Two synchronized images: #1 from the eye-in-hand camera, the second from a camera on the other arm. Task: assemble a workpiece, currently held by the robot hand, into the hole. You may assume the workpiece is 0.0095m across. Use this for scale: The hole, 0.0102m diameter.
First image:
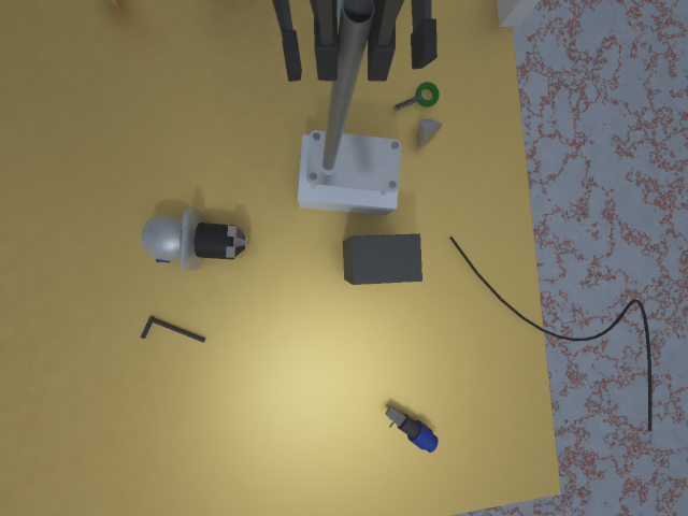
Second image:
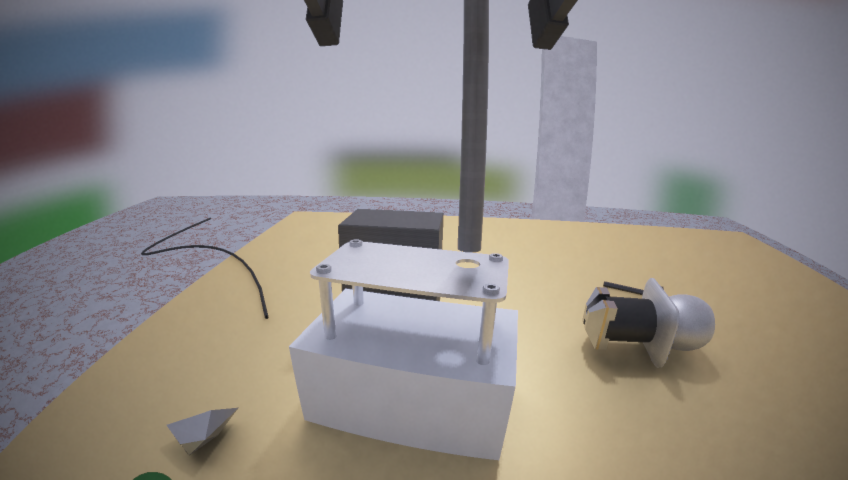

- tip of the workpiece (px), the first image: [328, 163]
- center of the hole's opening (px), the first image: [328, 168]
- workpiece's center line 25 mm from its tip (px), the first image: [330, 153]
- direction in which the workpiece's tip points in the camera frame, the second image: [-0.02, 0.96, 0.29]
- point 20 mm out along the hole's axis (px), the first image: [329, 160]
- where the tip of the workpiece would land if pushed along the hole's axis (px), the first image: [327, 166]

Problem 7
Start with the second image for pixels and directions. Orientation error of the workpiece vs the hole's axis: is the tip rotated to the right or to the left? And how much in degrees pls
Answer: 1 degree right

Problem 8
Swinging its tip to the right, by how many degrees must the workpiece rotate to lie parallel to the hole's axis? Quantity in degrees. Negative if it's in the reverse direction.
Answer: -1
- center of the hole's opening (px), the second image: [467, 263]
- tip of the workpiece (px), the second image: [469, 248]
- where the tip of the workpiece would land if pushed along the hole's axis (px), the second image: [468, 264]

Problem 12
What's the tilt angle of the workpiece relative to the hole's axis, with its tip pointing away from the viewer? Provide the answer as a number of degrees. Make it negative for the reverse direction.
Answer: -1
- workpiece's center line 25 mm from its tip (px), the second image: [472, 186]
